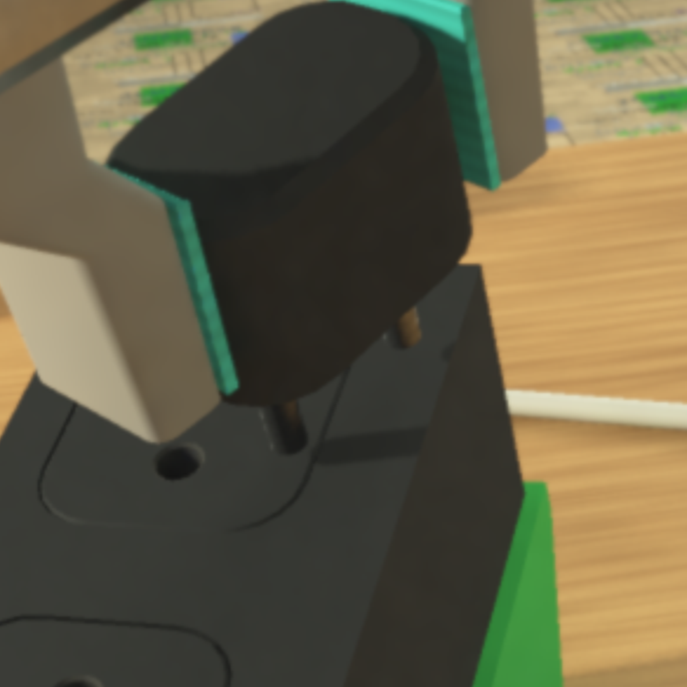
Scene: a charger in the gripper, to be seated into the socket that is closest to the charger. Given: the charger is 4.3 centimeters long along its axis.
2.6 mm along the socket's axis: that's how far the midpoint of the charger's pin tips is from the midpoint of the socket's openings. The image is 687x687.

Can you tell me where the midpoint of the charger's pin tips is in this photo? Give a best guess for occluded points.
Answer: [347, 390]
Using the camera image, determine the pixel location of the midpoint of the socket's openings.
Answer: [203, 403]
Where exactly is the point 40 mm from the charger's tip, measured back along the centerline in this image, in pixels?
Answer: [272, 123]
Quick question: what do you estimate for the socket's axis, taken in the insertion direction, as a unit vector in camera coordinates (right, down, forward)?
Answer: [0.18, 0.78, 0.60]
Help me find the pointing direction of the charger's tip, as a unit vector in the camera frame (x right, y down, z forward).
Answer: [0.19, 0.72, 0.67]
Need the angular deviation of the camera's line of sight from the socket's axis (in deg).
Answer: 50°
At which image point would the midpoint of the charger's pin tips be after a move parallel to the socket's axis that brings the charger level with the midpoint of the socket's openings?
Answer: [352, 407]
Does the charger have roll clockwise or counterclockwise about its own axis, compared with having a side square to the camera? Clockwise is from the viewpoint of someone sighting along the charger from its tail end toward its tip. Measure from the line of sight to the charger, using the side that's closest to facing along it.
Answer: counterclockwise
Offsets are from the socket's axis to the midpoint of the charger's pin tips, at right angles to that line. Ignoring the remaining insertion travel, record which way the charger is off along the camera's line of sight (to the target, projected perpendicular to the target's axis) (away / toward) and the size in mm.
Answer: Toward, 8 mm
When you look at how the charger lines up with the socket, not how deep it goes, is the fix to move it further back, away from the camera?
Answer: Yes
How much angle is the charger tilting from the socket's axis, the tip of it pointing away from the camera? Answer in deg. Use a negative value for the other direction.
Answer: 5
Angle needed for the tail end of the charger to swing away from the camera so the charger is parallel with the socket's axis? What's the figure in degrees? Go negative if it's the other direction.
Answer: 5
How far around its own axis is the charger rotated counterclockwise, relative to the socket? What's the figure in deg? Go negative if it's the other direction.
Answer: -29
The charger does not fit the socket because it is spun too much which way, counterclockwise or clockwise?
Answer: clockwise
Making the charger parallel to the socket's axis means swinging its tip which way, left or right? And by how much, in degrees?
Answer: left, 1°
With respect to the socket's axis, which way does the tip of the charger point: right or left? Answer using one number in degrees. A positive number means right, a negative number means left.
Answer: 1
